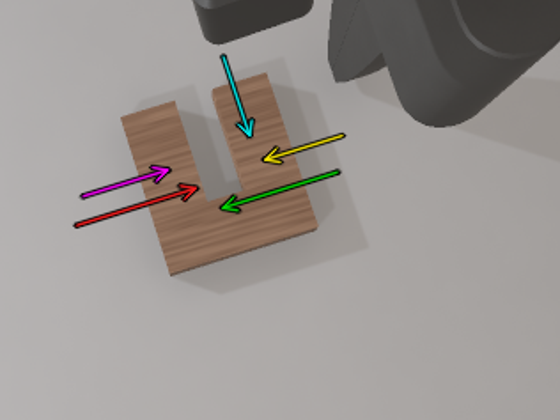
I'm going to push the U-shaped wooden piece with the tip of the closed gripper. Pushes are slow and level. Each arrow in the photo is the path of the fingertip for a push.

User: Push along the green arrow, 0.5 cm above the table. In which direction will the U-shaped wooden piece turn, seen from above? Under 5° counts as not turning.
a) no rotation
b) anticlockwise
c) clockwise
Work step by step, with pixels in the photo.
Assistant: The push goes from (337, 172) to (222, 208).
In the photo, it goes mostly left.
The center of mass is at (220, 180).
The push's line passes below the center of mass.
Pushing left, below the center of mass, turns it clockwise.
Answer: c
